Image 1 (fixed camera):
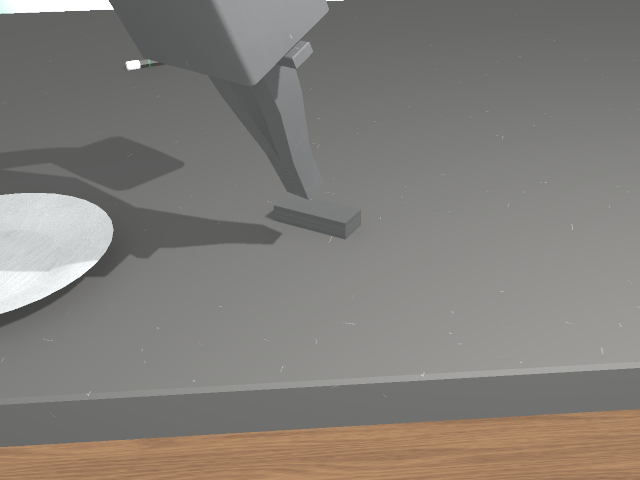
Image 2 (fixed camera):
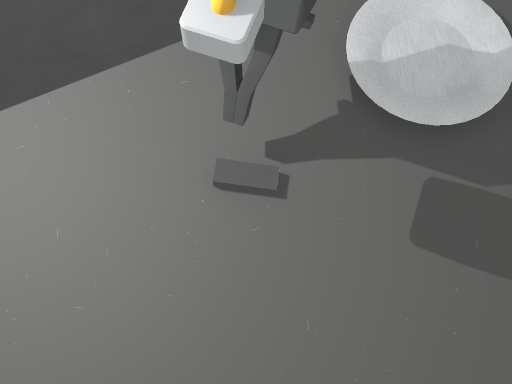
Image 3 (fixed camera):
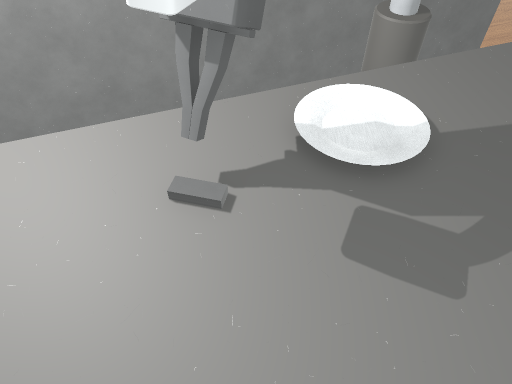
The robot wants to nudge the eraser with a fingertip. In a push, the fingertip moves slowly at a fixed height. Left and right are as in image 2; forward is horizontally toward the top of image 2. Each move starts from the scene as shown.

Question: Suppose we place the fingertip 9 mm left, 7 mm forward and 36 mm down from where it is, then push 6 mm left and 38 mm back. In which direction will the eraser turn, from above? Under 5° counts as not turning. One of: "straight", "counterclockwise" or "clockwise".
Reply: counterclockwise

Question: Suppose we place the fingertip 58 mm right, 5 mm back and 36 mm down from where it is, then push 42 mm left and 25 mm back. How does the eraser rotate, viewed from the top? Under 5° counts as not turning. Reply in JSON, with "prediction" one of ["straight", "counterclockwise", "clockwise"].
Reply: {"prediction": "clockwise"}

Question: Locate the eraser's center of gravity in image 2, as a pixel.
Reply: [246, 176]

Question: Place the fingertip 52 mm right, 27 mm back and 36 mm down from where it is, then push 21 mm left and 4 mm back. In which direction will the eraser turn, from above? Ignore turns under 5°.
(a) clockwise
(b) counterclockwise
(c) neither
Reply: c

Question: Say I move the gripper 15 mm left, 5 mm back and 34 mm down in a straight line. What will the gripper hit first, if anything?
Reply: Nothing
